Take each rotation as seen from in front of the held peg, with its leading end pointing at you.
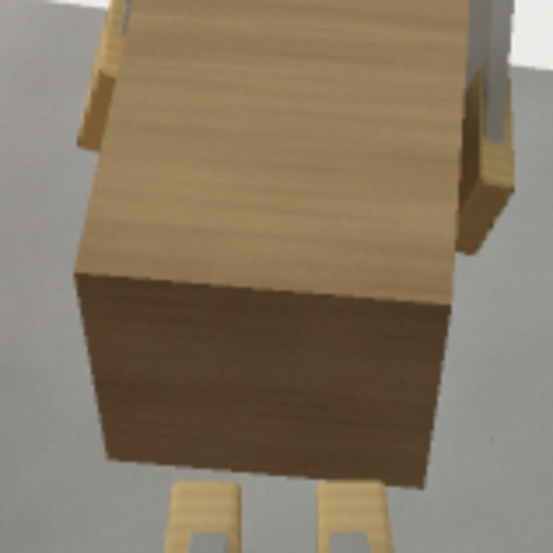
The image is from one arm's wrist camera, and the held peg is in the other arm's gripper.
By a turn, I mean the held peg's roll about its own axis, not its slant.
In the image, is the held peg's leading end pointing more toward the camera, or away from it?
Toward
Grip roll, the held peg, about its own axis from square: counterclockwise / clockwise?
Counterclockwise
